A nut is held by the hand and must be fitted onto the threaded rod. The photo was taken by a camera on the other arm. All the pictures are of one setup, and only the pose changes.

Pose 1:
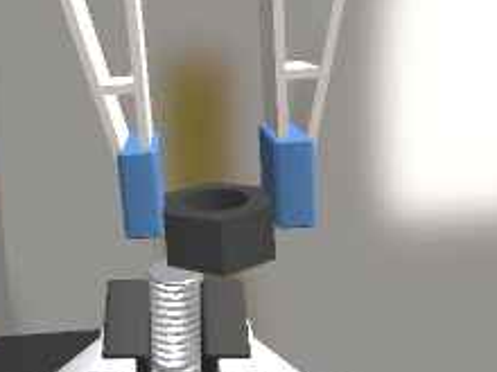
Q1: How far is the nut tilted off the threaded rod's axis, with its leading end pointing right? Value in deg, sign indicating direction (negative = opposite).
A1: 4
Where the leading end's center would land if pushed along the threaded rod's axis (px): x=218, y=293
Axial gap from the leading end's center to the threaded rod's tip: 8.7 mm

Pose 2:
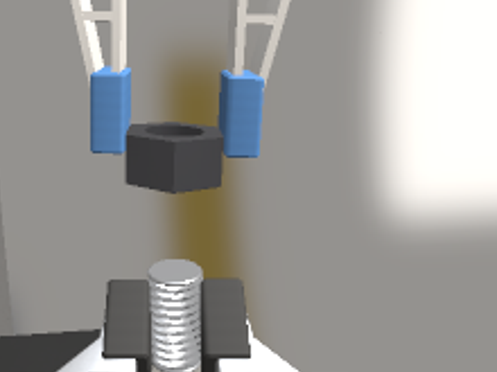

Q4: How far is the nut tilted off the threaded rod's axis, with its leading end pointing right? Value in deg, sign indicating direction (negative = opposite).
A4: -3
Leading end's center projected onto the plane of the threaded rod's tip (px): x=174, y=262
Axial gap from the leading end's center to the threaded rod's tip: 19.1 mm

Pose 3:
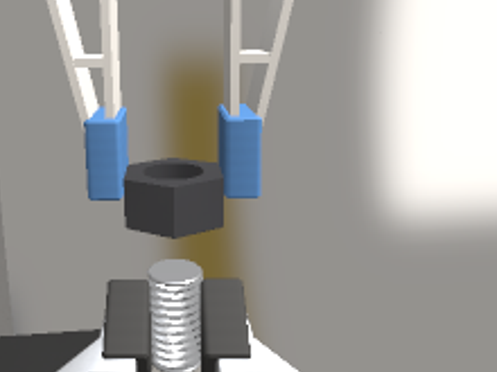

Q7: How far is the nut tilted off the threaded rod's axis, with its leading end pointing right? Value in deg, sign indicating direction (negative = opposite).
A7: 0
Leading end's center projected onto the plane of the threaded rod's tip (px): x=174, y=270
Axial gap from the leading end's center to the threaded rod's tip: 11.5 mm

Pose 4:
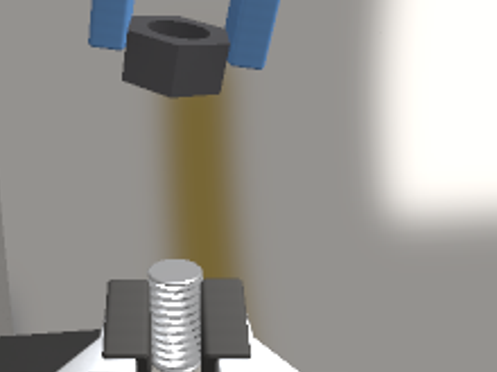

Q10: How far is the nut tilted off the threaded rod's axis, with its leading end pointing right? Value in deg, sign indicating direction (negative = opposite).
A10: -9
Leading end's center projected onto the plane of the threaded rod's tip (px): x=174, y=261
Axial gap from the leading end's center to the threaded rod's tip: 40.1 mm

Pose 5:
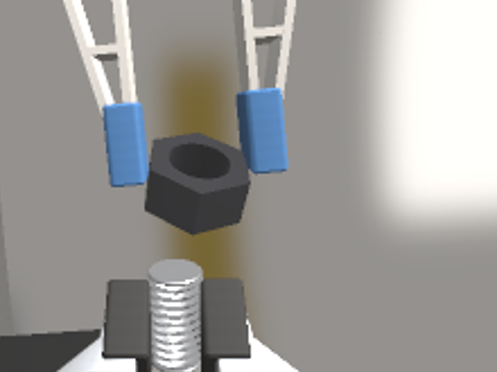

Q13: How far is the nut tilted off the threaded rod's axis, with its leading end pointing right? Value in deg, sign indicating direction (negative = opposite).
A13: -10
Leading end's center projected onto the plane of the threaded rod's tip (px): x=192, y=266
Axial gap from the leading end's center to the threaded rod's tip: 14.7 mm

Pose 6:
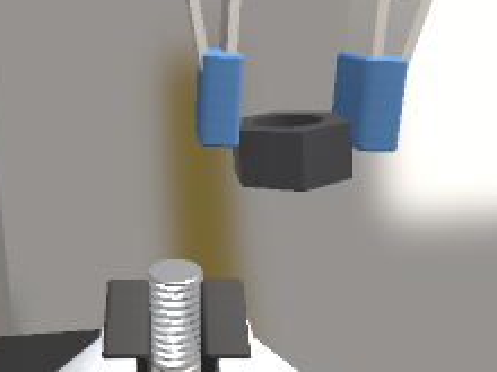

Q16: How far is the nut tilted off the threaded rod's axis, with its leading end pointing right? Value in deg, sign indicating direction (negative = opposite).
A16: 4
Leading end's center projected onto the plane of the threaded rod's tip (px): x=286, y=288
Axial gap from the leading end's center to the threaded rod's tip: 22.9 mm

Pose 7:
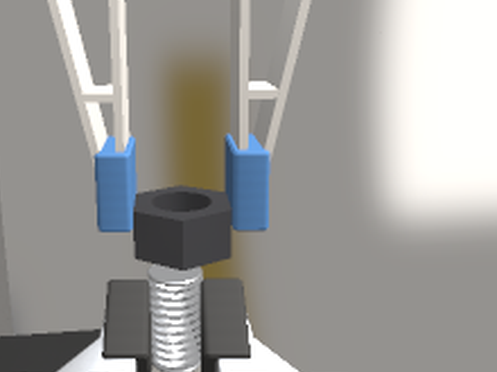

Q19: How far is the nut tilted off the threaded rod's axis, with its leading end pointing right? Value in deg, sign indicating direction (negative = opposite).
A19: 0
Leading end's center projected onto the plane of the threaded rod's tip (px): x=182, y=269
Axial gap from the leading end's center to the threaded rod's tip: 5.0 mm

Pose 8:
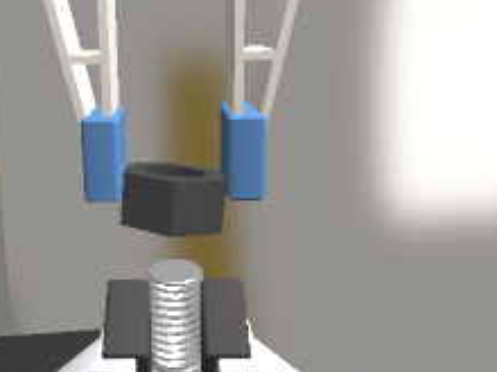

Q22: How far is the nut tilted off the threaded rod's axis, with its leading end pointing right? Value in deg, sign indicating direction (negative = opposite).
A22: -6
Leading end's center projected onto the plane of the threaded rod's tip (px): x=171, y=279
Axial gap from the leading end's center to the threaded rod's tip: 12.4 mm
